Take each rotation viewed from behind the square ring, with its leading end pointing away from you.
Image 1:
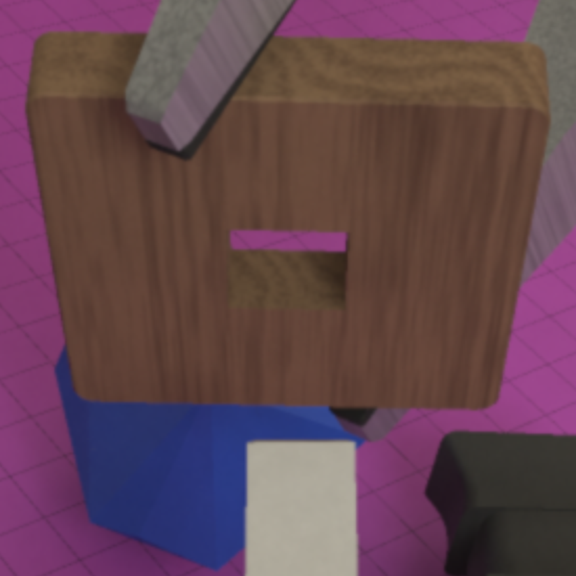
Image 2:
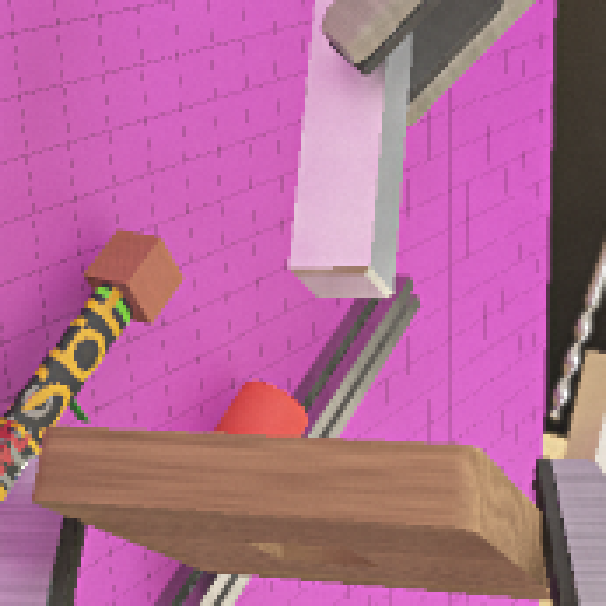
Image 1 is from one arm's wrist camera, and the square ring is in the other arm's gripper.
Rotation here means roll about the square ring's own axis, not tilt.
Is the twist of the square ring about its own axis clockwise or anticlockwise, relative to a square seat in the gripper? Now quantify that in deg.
19° anticlockwise
